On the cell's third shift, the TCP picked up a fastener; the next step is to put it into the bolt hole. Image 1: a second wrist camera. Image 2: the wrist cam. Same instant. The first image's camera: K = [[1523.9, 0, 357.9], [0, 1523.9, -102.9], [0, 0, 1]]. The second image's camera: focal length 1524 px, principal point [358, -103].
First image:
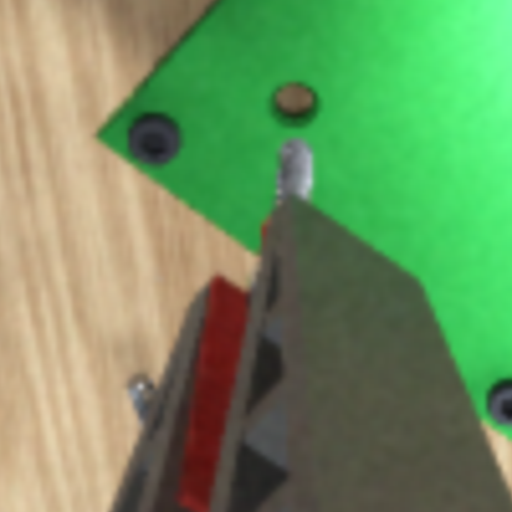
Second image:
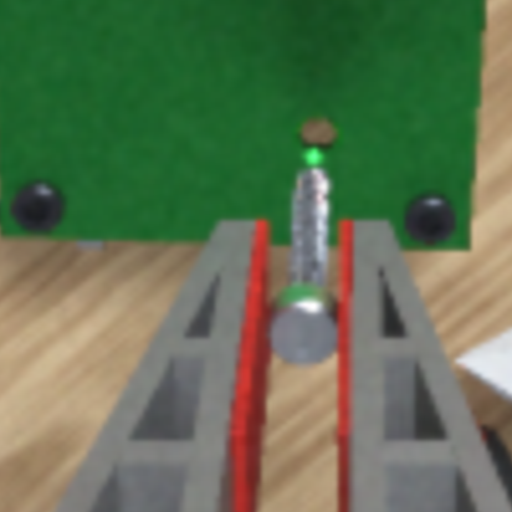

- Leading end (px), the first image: [296, 151]
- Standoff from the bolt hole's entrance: 11.4 mm
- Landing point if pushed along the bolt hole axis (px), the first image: [299, 106]
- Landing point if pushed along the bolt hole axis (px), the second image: [315, 134]
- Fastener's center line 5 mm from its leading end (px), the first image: [294, 173]
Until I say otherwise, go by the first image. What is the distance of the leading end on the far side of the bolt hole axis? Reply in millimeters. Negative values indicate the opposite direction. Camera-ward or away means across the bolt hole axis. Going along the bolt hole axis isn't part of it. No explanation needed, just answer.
0.1
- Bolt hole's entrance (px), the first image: [294, 105]
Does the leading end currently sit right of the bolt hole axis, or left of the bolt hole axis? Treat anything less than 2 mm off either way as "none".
none
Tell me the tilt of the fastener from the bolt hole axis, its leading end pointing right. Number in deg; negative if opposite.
0
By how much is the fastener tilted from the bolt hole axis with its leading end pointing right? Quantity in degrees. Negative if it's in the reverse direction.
0
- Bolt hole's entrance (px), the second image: [317, 139]
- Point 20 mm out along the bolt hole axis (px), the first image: [287, 188]
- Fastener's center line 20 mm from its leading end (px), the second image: [307, 277]
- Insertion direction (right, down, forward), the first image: [0.00, -0.34, 0.94]
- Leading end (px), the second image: [312, 181]
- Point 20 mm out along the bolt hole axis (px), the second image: [313, 224]
